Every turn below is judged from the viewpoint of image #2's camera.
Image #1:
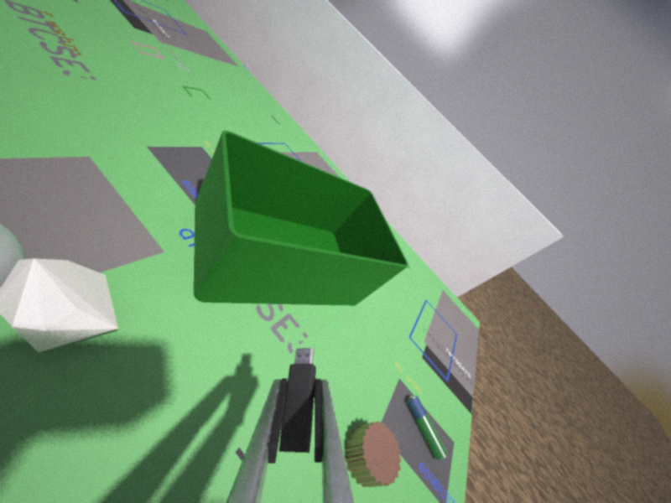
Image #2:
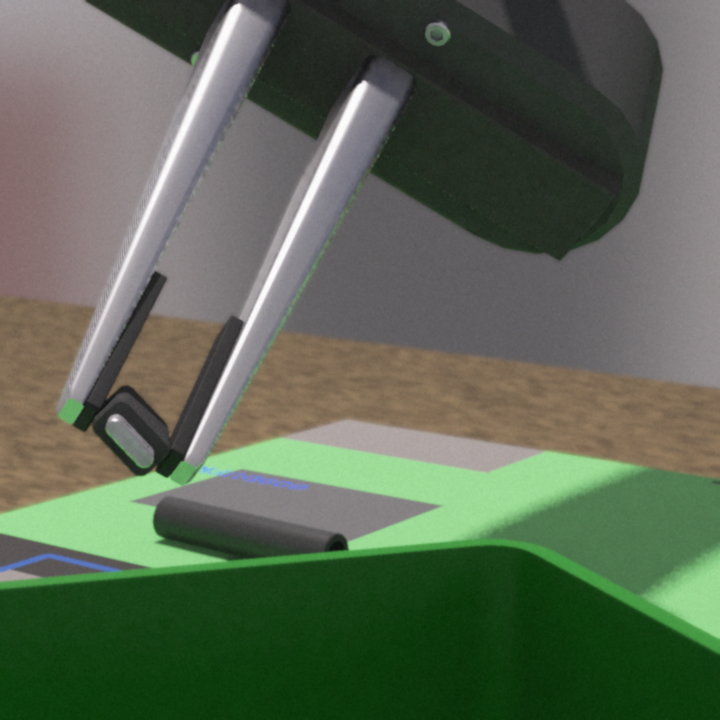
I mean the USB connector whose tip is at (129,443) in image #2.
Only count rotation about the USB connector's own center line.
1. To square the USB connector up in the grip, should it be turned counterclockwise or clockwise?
counterclockwise
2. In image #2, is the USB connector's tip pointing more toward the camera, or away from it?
toward
